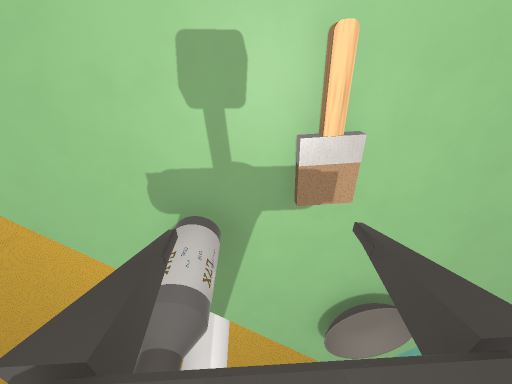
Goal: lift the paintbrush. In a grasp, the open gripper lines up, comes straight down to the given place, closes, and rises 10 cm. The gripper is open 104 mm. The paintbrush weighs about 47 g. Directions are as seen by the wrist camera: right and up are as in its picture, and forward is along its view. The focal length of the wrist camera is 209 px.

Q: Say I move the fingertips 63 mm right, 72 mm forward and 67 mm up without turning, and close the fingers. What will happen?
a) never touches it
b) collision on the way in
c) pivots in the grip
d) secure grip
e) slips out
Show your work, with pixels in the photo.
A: Open fingertips: [274, 145] and [383, 142]
Their height above the table: 3 mm
Way in: clear.
The fingers overlap it by 10 mm from their tips.
Width at the pads: 58 mm
Once gripped, the pads press on it head-on.
Weight: about 47 g
Center of mass: [329, 146], 2 mm horizontally from the middle of where it's gripped
The pads can hold that.
Answer: d

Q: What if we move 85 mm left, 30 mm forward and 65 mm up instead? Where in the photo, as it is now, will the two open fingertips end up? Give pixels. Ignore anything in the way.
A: [75, 134] and [220, 131]

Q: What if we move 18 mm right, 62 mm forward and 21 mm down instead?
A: [224, 243] and [341, 238]

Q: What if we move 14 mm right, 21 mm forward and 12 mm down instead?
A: [209, 244] and [358, 238]

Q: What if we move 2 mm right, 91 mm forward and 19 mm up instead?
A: [212, 196] and [313, 192]
